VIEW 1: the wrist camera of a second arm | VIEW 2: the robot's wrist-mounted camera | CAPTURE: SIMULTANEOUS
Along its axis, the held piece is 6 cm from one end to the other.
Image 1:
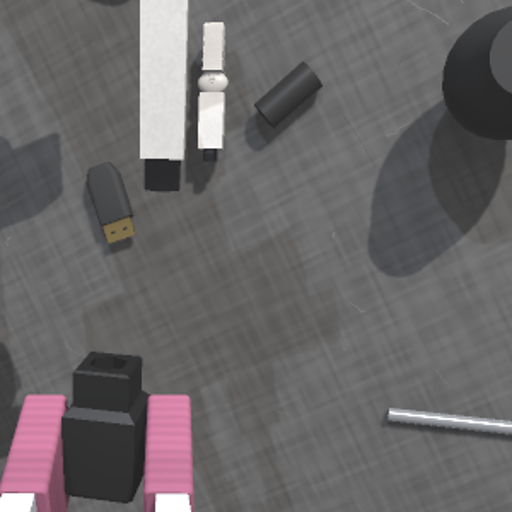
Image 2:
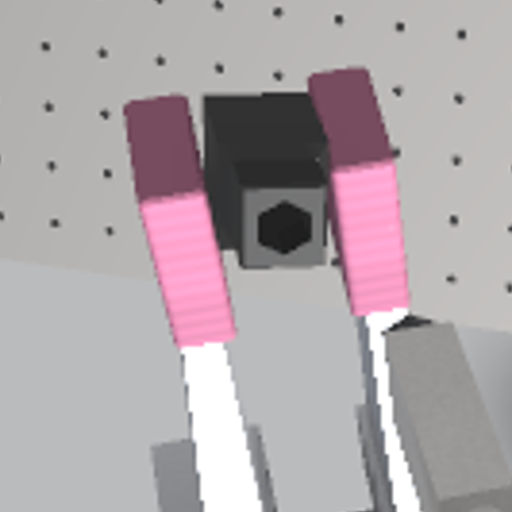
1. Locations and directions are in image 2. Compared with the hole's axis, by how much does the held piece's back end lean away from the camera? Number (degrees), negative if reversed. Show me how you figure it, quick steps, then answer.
If it were straight, the held piece would be seen about 33° from end-on
It's seen about 38° from end-on
Its back end leans 38 - 33 = 5° further from the camera, so its tip points nearer to the camera
=> 5
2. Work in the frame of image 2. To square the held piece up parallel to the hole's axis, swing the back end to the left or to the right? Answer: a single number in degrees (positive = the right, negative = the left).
2
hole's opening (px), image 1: (108, 362)
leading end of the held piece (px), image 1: (162, 188)
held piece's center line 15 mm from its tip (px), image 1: (164, 91)
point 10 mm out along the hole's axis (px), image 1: (109, 307)
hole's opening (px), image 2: (284, 228)
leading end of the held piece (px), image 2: (410, 338)
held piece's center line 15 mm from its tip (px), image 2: (442, 431)
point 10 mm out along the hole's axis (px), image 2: (298, 270)
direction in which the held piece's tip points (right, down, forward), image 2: [-0.30, -0.62, 0.72]
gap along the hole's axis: 30.2 mm
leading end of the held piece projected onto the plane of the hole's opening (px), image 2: (354, 204)
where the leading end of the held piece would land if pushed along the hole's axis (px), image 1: (156, 362)
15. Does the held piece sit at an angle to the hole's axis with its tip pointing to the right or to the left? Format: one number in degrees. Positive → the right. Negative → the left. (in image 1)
1
